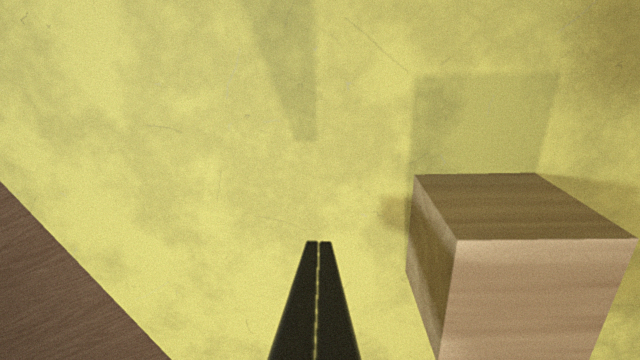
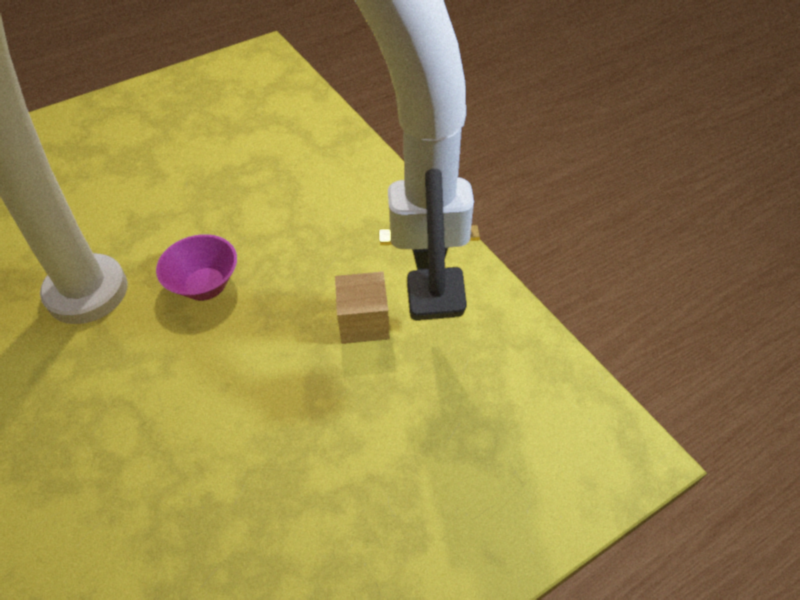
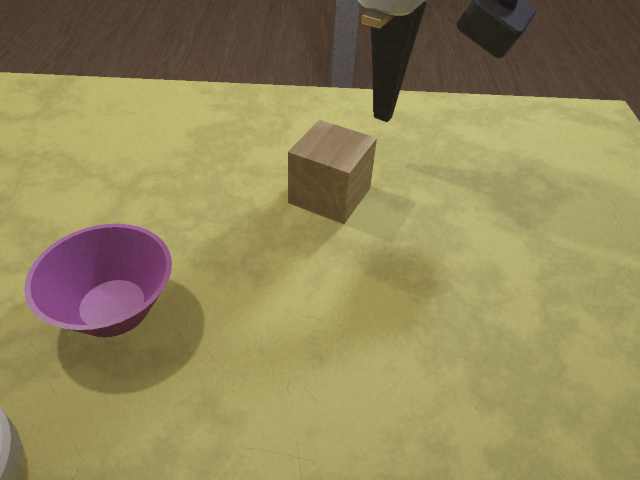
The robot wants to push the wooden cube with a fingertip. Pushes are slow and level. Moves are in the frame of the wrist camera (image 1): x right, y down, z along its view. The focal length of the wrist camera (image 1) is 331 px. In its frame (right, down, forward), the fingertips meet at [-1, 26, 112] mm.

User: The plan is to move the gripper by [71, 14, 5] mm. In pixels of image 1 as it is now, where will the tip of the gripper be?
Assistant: [522, 293]

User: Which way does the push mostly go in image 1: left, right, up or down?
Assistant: right

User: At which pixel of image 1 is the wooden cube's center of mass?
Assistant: [491, 259]

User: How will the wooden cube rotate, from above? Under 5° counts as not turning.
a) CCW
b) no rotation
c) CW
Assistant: b

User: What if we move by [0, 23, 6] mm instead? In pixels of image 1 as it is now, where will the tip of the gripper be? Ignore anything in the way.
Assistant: [318, 316]

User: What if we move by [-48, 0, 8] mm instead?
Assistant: [185, 251]

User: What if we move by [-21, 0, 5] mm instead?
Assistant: [257, 253]
